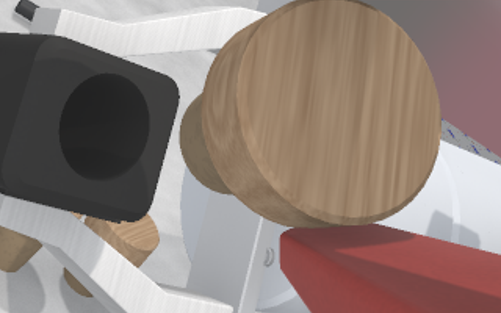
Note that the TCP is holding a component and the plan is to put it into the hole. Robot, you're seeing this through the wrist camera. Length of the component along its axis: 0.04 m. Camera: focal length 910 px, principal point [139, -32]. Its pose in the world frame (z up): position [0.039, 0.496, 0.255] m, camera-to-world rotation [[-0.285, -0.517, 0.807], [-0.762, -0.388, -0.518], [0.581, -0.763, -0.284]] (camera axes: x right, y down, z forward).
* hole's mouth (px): [105, 127]
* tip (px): [229, 139]
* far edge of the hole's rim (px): [148, 135]
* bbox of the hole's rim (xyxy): [59, 73, 149, 181]
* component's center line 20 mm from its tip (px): [281, 124]
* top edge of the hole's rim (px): [116, 74]
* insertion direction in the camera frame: [-0.57, 0.03, 0.82]
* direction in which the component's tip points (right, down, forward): [-0.32, 0.29, 0.90]
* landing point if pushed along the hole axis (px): [103, 115]
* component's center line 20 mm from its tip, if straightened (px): [311, 155]
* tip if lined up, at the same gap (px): [231, 153]
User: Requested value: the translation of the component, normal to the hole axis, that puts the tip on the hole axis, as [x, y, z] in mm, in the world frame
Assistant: [-1.2, -1.4, -1.7]
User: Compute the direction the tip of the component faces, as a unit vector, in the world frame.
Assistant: [0.67, -0.34, -0.66]
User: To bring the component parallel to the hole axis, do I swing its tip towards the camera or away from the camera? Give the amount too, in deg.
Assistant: 19 degrees towards
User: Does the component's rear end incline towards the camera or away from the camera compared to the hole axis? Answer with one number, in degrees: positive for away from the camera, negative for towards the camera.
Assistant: -19
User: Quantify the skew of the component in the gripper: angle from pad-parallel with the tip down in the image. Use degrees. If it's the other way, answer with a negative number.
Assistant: +15
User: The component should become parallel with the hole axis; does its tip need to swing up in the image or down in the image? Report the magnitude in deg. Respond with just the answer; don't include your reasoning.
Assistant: 11 degrees up
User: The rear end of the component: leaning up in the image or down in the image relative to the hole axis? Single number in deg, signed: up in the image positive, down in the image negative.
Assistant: +11
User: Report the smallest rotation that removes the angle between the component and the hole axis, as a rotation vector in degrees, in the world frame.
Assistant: [12, -9, 16]
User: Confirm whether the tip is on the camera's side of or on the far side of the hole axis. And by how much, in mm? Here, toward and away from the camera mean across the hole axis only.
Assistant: 1.1 mm to the camera's side
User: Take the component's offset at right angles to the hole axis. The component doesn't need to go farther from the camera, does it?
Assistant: Yes, it does.
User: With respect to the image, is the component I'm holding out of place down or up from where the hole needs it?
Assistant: up
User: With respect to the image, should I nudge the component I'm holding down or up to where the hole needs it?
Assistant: down
